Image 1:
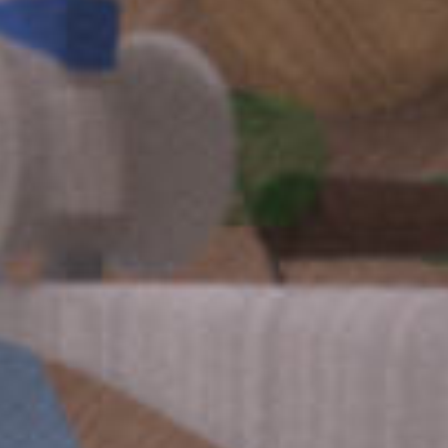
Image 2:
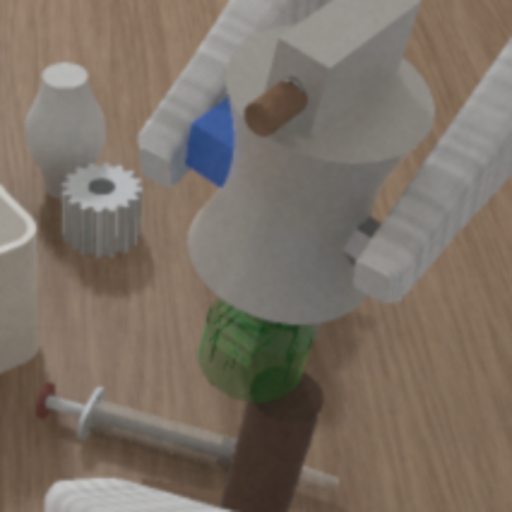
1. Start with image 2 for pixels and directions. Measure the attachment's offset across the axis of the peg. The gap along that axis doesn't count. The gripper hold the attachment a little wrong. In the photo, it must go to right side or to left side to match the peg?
Right side
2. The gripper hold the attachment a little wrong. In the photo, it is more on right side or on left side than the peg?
Left side
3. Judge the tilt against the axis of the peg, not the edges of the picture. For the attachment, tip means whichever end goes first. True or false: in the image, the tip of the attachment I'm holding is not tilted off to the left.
False
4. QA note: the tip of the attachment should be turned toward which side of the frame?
Right
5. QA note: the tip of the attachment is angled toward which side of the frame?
Left
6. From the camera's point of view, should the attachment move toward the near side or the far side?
Toward the near side.
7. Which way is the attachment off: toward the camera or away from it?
Away from the camera, 2.3 mm.
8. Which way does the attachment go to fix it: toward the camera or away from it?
Toward the camera, 2.3 mm.
